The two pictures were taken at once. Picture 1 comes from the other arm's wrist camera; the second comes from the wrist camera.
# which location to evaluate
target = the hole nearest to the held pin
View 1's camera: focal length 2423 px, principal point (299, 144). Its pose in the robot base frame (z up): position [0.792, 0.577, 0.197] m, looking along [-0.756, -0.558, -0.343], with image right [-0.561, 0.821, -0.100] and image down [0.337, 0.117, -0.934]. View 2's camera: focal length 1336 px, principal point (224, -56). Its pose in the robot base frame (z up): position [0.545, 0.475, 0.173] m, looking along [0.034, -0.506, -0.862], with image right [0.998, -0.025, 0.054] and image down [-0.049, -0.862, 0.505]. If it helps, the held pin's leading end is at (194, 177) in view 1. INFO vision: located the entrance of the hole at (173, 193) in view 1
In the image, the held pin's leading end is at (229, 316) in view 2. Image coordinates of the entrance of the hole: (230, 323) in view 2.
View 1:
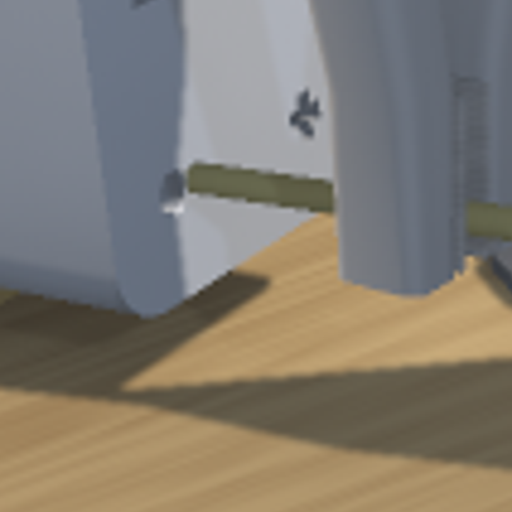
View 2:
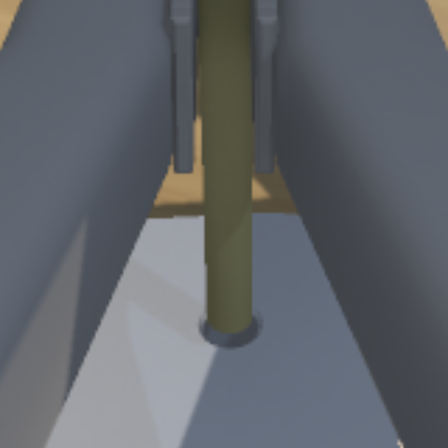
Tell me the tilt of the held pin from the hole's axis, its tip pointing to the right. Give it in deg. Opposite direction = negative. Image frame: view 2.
-1

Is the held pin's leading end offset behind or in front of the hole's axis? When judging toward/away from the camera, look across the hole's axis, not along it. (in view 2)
in front

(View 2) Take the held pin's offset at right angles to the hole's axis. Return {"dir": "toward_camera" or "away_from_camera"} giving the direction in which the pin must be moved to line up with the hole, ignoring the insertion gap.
{"dir": "away_from_camera"}

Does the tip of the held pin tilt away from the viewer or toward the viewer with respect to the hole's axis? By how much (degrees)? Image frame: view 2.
1° away
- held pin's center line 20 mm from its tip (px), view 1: (313, 194)
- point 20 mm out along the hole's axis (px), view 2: (225, 168)
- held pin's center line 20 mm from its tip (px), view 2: (227, 156)
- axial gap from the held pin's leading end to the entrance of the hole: 3.9 mm
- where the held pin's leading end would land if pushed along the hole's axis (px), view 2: (230, 344)
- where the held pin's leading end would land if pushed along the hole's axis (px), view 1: (172, 174)

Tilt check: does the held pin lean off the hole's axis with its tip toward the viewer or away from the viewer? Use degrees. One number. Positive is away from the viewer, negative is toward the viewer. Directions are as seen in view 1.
1
